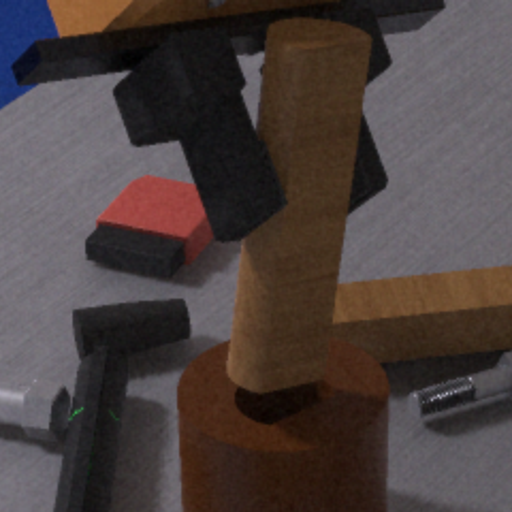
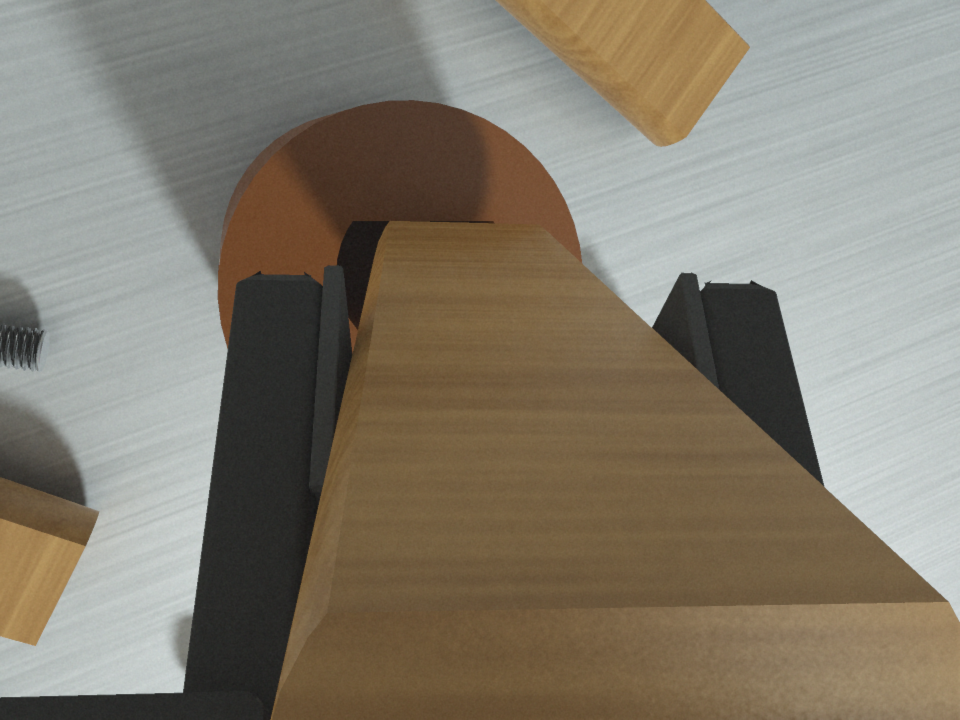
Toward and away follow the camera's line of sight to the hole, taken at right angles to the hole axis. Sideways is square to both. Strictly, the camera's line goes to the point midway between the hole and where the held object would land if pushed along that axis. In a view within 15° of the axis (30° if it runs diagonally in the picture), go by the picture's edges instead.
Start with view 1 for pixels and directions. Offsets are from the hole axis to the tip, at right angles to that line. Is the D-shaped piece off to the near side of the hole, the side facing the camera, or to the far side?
near

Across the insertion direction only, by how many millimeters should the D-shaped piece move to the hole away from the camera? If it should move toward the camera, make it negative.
+3.0 mm

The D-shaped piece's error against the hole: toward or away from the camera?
Toward

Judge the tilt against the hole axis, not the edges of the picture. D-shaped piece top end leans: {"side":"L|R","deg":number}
{"side":"R","deg":8}

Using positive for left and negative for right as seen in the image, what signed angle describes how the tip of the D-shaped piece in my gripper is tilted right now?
8°

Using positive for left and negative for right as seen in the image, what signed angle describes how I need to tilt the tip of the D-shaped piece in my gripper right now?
-8°

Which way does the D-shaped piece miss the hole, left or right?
left

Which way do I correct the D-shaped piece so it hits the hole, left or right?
right

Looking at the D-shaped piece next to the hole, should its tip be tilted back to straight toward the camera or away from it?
Its tip should be tilted back away from the camera.

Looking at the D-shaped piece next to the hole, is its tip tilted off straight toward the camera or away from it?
Its tip is tilted off toward the camera.
